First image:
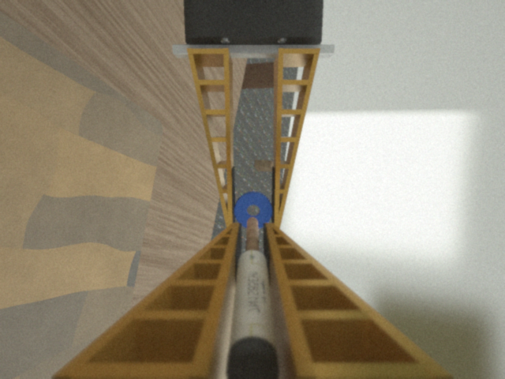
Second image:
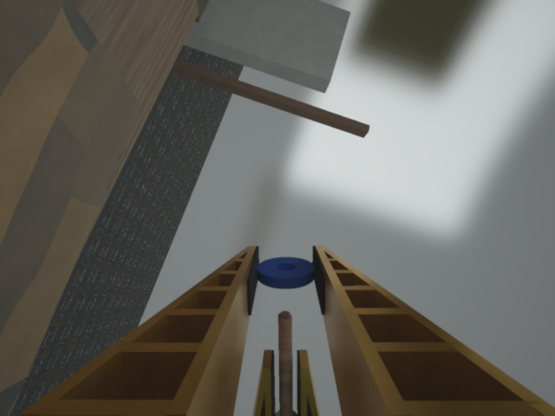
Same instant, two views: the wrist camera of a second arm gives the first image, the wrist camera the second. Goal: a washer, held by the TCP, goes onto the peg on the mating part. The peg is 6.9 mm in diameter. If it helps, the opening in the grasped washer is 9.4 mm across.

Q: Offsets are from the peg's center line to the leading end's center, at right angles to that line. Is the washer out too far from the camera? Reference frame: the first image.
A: No
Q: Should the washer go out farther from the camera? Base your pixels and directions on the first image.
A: Yes
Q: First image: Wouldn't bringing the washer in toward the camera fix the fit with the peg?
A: No
